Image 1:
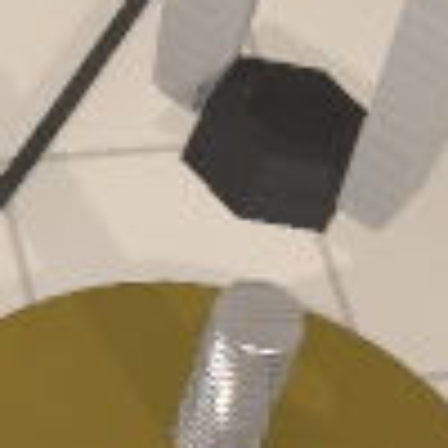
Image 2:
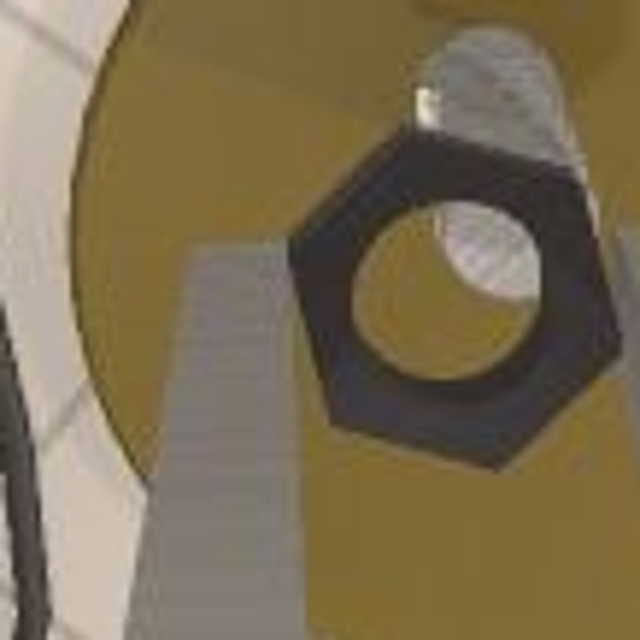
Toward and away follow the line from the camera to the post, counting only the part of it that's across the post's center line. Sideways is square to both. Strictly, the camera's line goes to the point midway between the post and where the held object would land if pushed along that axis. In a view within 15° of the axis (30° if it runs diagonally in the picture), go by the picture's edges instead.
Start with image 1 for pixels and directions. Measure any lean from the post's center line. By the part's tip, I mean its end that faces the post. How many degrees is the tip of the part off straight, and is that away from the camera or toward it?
14.4°, toward the camera
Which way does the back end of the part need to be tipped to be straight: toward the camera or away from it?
The back end needs to be tipped toward the camera.
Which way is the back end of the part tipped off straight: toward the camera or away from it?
The back end is tipped away from the camera.
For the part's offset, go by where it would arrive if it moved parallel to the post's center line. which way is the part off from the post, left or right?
left
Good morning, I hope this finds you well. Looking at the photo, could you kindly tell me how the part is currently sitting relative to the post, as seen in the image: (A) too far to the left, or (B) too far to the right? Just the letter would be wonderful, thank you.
A
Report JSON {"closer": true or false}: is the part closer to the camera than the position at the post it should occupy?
{"closer": false}
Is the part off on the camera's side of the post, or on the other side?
the other side
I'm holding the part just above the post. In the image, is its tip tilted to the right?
No
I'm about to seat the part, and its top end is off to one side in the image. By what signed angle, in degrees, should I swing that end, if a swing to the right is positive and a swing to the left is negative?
-6.3°
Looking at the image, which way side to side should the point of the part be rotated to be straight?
Right
